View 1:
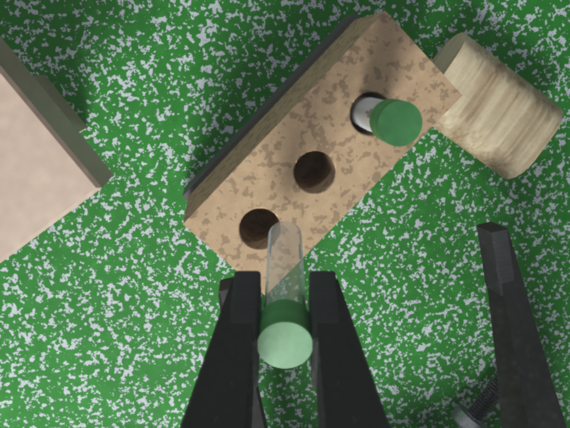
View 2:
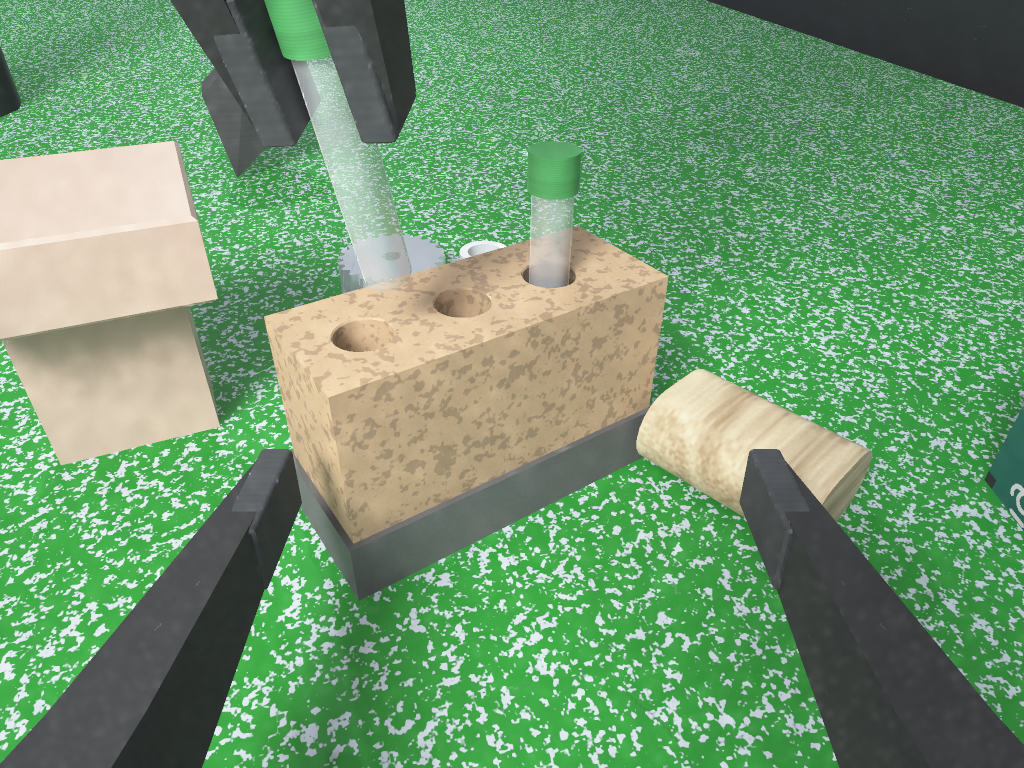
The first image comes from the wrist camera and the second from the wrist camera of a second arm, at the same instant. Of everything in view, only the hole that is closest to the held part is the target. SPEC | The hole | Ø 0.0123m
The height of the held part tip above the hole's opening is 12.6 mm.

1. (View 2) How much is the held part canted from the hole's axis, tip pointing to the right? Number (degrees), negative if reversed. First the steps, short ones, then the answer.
Tip at [389, 277]
30 mm back along its center line: [343, 127]
If it were straight, that would be at [372, 117]
The difference has a component of 30.3 px to the left
At about 6.18 px/mm, that's 30.3 / 6.18 = 4.9 mm
Its tail end leans asin(4.9 / 30) = 9° that way, so its tip points to the right
=> 9

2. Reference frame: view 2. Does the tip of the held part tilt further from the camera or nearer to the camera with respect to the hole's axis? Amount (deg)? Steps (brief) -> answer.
If it were straight, the held part would be seen about 62° from end-on
It's seen about 57° from end-on
Its tail end leans 62 - 57 = 5° nearer to the camera, so its tip points further from the camera
=> 5° further
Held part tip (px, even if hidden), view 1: [284, 234]
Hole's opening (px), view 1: [260, 228]
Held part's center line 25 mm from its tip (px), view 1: [284, 279]
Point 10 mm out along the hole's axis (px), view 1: [262, 238]
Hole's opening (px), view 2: [363, 334]
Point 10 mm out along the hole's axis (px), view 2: [357, 290]
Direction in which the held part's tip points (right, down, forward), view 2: [0.12, 0.72, 0.69]
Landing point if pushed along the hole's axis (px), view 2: [394, 333]
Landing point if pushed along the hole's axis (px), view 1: [280, 223]
